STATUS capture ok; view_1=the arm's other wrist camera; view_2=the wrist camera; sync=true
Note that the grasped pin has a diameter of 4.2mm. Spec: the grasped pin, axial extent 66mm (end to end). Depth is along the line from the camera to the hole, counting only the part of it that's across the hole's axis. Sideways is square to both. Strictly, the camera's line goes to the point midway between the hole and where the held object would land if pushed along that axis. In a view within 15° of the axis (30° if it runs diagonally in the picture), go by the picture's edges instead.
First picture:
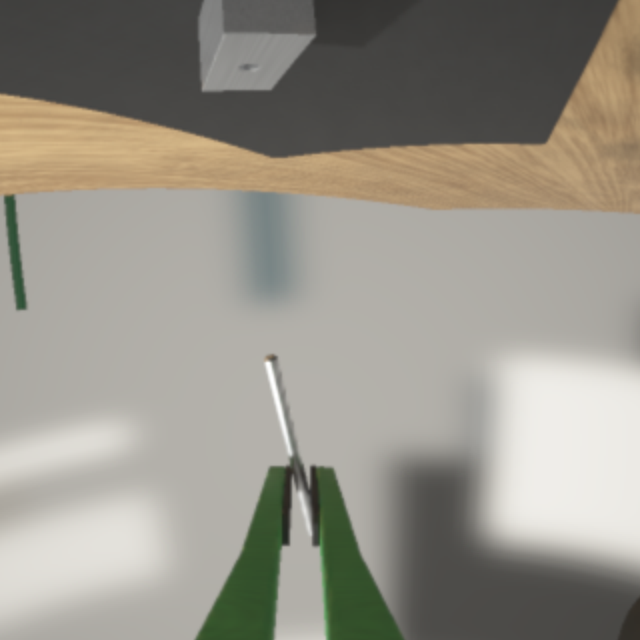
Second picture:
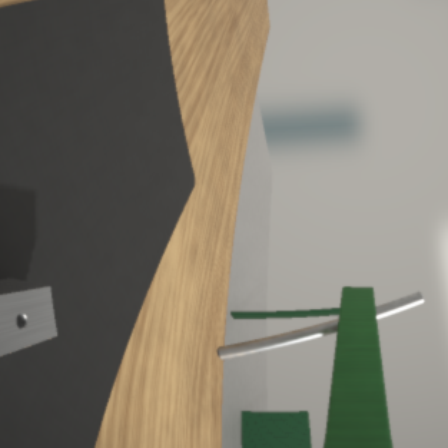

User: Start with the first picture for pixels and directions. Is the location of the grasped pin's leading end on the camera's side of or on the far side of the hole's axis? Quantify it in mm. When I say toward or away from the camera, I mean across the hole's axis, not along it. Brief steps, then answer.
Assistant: The first picture: leading end at (269, 356), hole at (249, 67)
The second picture: leading end at (218, 353), hole at (21, 321)
Let g be the gap along the axis, d the offset away from the first picture's camera, and s the offset to the right in the first picture
s ≈ 0.0 mm
In the first picture it looks 76.8 mm out along the axis: 0.94 g + 0.34 d = 76.8
In the second picture it looks 0.4 mm across the axis (down is positive): -0.54 d - 0.84 s = 0.4
Solving: g = 82.0 mm, d = -0.7 mm
Answer: Camera's side, 0.7 mm
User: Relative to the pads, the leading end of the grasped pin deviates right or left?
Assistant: Left
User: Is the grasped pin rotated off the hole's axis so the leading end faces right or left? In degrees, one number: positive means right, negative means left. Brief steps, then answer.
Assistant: Leading end at (269, 356)
50 mm back along its center line: (305, 498)
If it were straight, that would be at (283, 516)
The difference has a component of 23.6 px right
At about 3.16 px/mm, that's 23.6 / 3.16 = 7.5 mm
Its tail end leans asin(7.5 / 50) = 9° that way, so its leading end points left
Answer: -9
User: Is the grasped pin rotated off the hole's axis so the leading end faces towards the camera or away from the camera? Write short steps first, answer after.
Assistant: If it were straight, the grasped pin would be seen about 101° from end-on
It's seen about 111° from end-on
Its tail end leans 111 - 101 = 10° away from the camera, so its leading end points towards the camera
Answer: Towards
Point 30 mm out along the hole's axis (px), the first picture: (255, 169)
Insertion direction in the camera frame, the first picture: [-0.06, -0.94, -0.35]
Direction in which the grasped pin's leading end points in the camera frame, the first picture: [-0.20, -0.84, -0.50]
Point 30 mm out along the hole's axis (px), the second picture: (79, 335)
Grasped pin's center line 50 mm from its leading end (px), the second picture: (377, 313)
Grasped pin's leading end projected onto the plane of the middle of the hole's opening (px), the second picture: (20, 322)
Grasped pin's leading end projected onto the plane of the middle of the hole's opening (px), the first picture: (249, 67)
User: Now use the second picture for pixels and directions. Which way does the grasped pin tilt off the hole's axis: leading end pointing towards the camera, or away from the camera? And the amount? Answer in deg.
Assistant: Towards, 4 deg
